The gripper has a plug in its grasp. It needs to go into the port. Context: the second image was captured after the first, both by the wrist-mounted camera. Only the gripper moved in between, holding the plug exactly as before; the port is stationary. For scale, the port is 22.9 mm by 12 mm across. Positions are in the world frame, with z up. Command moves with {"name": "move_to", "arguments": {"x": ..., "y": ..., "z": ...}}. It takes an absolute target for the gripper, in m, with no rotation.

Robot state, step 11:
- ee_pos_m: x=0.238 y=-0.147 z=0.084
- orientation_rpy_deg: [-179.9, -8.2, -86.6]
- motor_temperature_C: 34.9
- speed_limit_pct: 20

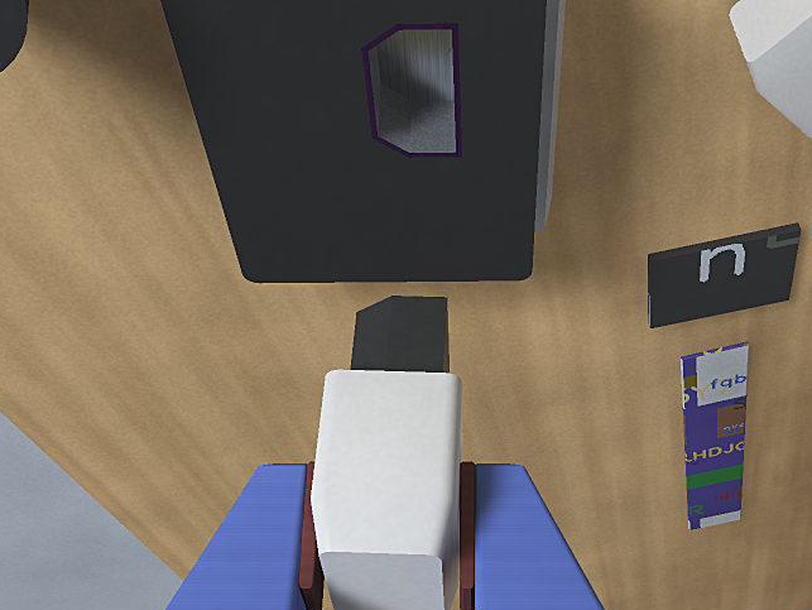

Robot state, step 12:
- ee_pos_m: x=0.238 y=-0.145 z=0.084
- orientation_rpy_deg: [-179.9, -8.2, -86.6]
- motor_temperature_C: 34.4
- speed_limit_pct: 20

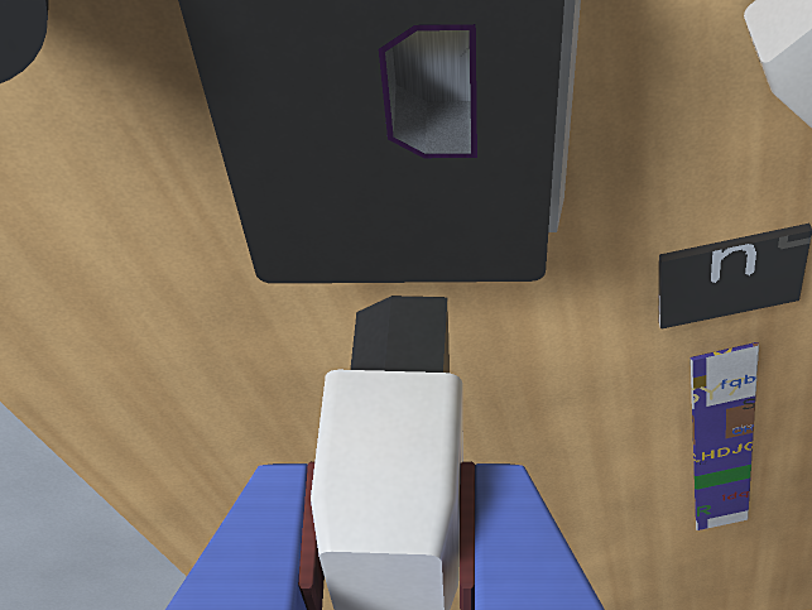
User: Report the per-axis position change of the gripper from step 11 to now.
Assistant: x=0.000 y=0.002 z=0.000
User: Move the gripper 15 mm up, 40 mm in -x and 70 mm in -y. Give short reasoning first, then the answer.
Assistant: Now at x=0.238 y=-0.145 z=0.084
Move by x=-0.040 y=-0.070 z=0.015
x: 0.238 - 0.040 = 0.198
y: -0.145 - 0.070 = -0.215
z: 0.084 + 0.015 = 0.099
So: {"name": "move_to", "arguments": {"x": 0.198, "y": -0.215, "z": 0.099}}
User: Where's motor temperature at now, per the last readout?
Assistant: 34.4 C
